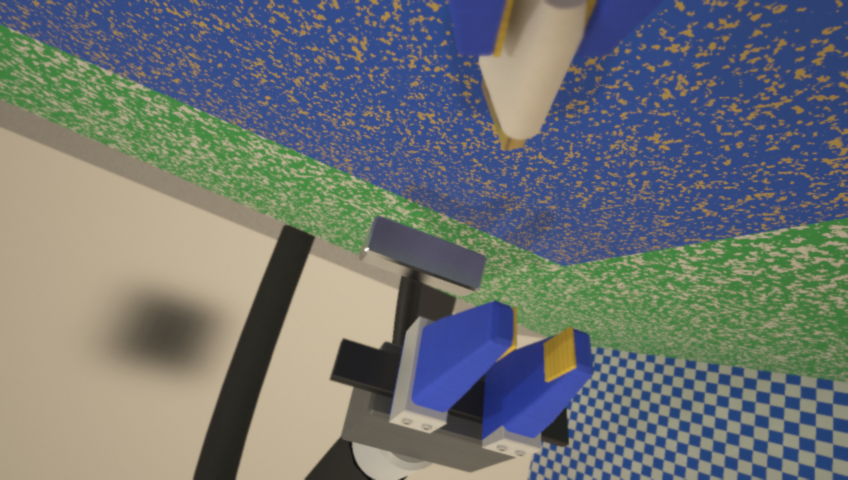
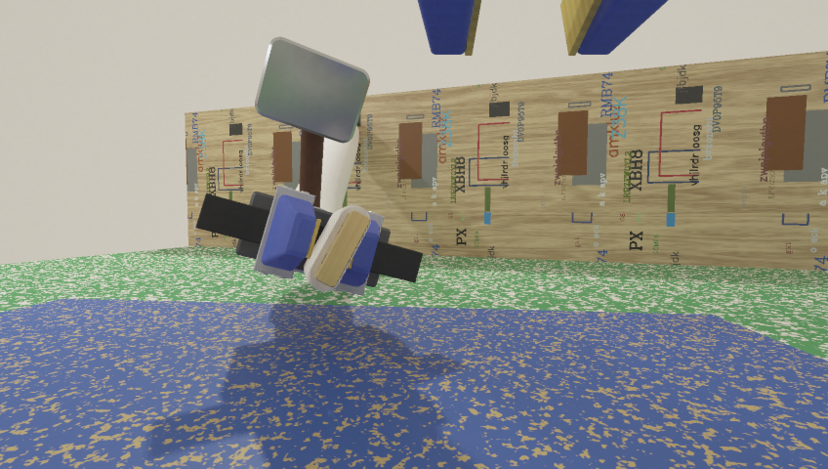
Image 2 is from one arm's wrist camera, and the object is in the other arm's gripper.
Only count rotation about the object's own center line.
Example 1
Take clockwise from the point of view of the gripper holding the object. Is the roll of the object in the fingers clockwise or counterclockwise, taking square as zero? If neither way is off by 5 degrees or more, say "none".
Counterclockwise

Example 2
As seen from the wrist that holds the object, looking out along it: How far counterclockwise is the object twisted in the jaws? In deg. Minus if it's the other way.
13

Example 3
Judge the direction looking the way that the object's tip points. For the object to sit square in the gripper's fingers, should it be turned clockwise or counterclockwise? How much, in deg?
Clockwise, 13 degrees

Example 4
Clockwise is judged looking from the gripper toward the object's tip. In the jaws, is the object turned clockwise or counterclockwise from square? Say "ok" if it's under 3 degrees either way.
Counterclockwise
